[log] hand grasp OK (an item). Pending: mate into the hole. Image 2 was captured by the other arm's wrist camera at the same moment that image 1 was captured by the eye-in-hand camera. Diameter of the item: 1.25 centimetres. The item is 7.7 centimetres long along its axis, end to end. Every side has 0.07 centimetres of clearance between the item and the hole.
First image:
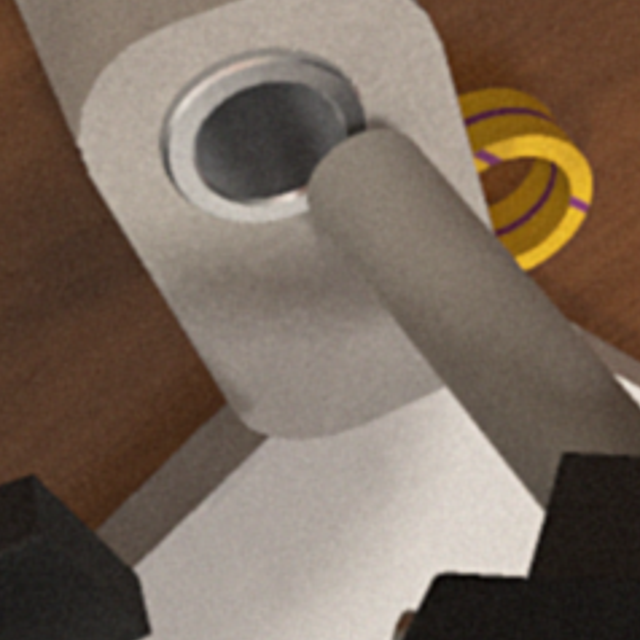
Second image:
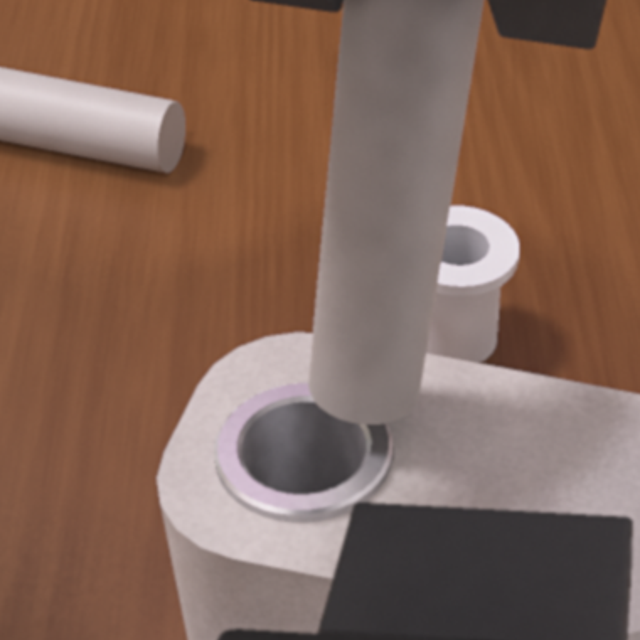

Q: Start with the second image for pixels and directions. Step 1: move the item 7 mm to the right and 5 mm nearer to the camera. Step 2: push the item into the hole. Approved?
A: No. That move goes the wrong way. Tilt the item's back end 7° to the left and 5° nearer to the camera, pivoting on its tip. Move the item 7 mm to the left and 5 mm nearer to the camera. Then guide it straight in.
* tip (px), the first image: [365, 180]
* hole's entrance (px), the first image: [272, 145]
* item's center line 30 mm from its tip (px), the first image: [530, 382]
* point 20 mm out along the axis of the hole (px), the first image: [345, 279]
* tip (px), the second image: [364, 387]
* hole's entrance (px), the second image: [304, 443]
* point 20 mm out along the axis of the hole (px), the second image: [294, 313]
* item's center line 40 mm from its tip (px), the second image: [405, 65]
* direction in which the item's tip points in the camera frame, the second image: [-0.20, 0.73, 0.65]
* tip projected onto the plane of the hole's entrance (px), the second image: [365, 409]
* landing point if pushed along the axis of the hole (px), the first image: [352, 157]
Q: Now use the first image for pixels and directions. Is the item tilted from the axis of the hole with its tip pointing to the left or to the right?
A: left
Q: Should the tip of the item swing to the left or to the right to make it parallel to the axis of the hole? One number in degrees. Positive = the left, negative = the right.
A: -7
